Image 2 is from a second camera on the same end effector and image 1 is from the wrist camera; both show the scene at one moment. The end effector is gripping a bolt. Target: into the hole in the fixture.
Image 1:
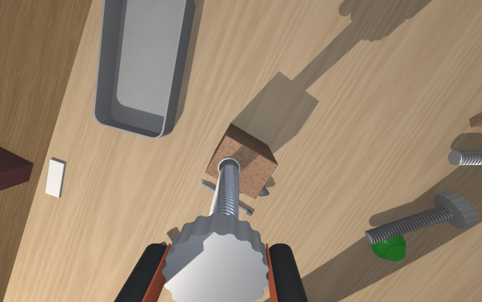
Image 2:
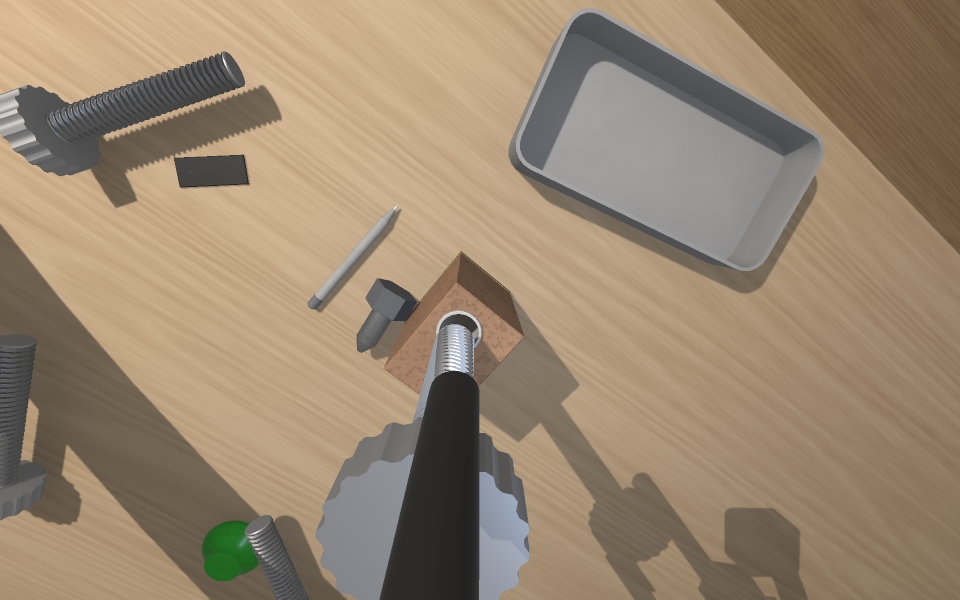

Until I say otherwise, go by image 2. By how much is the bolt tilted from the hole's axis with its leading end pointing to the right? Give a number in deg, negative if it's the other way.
1.1
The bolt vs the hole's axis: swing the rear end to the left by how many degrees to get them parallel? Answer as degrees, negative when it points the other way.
-1.1
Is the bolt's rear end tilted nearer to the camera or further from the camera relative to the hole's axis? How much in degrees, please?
0.1° nearer
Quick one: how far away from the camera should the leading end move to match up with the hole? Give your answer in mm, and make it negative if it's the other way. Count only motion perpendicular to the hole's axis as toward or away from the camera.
-1
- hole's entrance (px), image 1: x=229, y=168
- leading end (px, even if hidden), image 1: x=229, y=173
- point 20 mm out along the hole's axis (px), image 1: x=227, y=175
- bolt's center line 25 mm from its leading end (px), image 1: x=228, y=184
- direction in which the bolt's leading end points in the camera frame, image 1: [0.00, -0.28, 0.96]
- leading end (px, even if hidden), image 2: x=454, y=341
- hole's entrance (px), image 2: x=458, y=333
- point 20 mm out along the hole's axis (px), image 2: x=457, y=347
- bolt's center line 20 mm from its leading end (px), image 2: x=452, y=357
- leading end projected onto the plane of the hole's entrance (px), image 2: x=455, y=334
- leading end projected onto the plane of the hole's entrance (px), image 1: x=230, y=170
